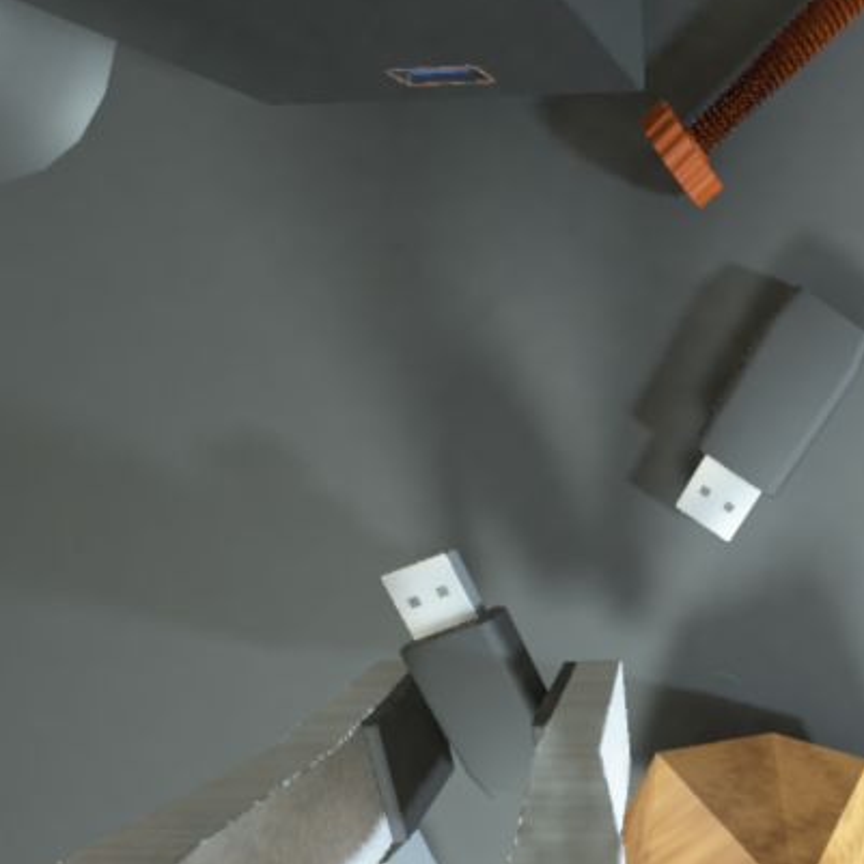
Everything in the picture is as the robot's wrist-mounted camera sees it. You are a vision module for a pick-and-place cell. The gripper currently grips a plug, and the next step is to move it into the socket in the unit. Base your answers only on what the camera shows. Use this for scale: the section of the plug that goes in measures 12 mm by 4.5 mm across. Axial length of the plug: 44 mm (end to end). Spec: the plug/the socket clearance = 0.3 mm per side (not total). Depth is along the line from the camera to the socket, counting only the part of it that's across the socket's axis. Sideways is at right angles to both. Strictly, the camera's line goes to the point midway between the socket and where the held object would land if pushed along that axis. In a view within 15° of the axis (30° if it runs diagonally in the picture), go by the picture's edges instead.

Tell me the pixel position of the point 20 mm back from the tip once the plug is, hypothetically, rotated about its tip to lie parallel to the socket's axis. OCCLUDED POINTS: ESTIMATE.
x=436, y=671

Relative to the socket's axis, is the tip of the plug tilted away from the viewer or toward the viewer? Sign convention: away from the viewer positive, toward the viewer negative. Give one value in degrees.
11

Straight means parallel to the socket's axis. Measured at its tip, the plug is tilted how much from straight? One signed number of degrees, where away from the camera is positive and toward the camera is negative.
+11°

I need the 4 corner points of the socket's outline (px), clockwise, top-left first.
x=387, y=71, x=473, y=67, x=492, y=80, x=409, y=84

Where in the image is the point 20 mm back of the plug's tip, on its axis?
x=473, y=667

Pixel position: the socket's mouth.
x=440, y=75

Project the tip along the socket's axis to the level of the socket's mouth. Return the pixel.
x=332, y=60

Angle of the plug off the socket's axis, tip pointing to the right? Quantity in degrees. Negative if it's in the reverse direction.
-18

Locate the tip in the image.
x=418, y=562

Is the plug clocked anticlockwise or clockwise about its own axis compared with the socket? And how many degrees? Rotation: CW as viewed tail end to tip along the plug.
8 degrees clockwise

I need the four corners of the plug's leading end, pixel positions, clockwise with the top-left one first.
x=379, y=577, x=393, y=570, x=455, y=547, x=444, y=553
